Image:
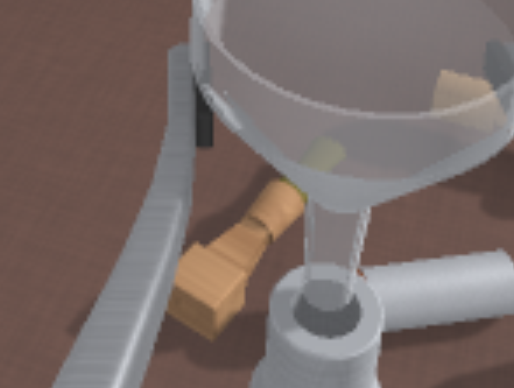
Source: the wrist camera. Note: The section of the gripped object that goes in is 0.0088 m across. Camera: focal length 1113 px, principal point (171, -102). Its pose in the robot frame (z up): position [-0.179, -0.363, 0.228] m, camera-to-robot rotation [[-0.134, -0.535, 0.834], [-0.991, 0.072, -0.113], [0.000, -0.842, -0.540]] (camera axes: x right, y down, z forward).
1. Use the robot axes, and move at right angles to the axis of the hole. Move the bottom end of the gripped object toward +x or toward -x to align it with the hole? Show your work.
Move to the right ≈ 0.2 mm, along [-0.34, -0.94, 0.00]
Move further from the camera ≈ -1.3 mm, along [0.94, -0.34, 0.00]
x: 0.2 × -0.34 + -1.3 × 0.94 = -1.3 mm
=> -x
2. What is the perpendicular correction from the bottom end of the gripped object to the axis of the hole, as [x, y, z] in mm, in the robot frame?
[-1.3, 0.2, 0.0]
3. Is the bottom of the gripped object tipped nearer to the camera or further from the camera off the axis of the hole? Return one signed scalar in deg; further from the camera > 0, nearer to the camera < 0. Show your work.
Bottom at (326, 289)
50 mm back along its center line: (362, 32)
If it were straight, that would be at (358, 19)
The difference has a component of 12.6 px nearer to the camera
At about 5.24 px/mm, that's 12.6 / 5.24 = 2.4 mm
Its rear end leans asin(2.4 / 50) = 3° that way, so its bottom points further from the camera
=> 3
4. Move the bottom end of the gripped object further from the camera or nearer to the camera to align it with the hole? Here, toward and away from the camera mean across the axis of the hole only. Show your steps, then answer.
Bottom at (326, 289), hole at (326, 308)
Gap along the axis ≈ 2.3 mm
Pushed straight in, it lands at (325, 300)
Its miss has a component of 7.6 px further from the camera
Scale that way ≈ 5.73 px/mm
Offset = 7.6 / 5.73 = 1.3 mm
=> Nearer
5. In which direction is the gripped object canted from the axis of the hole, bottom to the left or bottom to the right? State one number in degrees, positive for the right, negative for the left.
-1
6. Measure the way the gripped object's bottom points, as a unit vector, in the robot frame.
[0.05, 0.00, -1.00]
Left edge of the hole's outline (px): (291, 301)
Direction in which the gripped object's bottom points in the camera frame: [0.00, 0.81, 0.58]
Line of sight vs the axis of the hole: 38°
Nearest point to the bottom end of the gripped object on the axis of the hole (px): (327, 297)
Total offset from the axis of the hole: 1.3 mm
